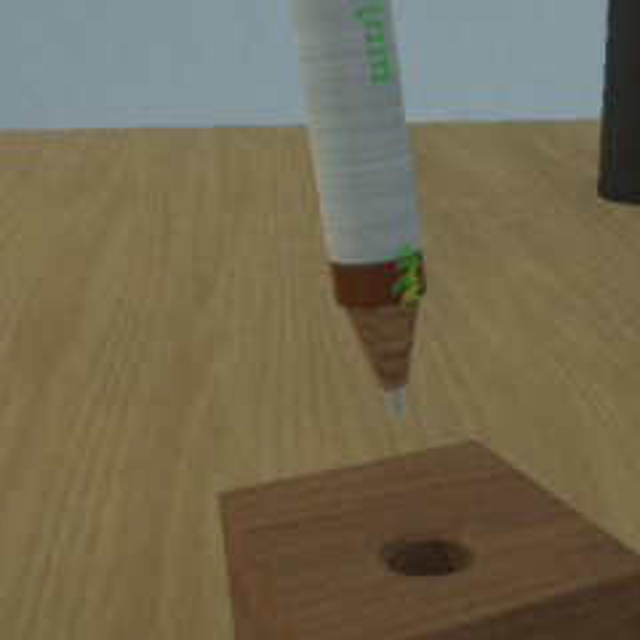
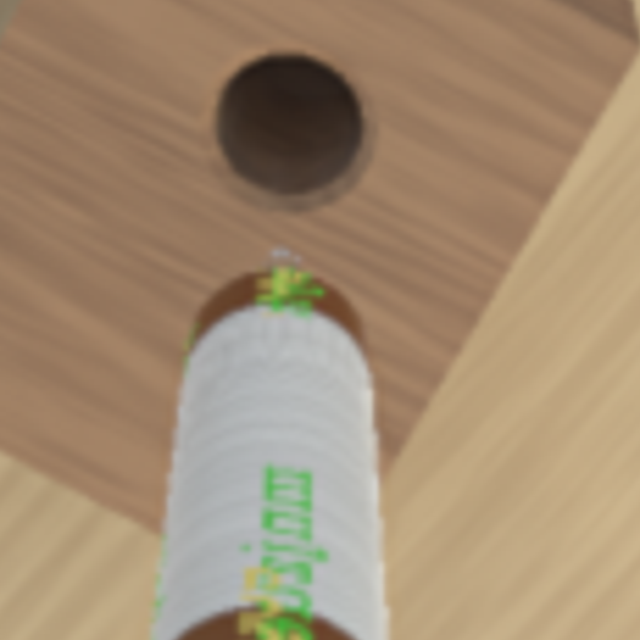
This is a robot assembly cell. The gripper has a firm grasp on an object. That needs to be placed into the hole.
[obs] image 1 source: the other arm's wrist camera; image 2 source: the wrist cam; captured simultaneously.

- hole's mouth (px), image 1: (431, 551)
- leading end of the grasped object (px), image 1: (398, 414)
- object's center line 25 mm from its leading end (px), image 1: (379, 283)
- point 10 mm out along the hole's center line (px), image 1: (428, 502)
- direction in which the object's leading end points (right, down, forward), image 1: [0.10, 0.94, 0.32]
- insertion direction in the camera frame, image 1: [0.04, 0.97, 0.25]
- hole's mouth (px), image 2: (287, 128)
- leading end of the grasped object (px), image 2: (281, 255)
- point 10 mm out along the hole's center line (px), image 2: (278, 158)
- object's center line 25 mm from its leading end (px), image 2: (277, 364)
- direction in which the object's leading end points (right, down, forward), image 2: [0.02, -0.24, 0.97]
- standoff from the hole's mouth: 0.0272 m
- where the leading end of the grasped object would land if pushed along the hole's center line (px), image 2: (305, 164)
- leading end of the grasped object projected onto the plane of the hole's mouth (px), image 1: (407, 550)
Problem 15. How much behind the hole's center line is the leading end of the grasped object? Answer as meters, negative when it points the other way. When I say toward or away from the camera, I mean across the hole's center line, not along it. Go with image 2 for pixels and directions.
0.0035
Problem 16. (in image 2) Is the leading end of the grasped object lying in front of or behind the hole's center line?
behind
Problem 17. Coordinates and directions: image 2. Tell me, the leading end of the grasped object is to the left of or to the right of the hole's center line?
right
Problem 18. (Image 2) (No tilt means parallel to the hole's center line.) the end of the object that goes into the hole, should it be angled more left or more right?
right
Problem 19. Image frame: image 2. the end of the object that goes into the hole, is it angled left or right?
left
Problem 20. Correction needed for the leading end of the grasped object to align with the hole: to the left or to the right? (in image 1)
right
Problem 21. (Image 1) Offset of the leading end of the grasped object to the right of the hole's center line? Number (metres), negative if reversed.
-0.0044
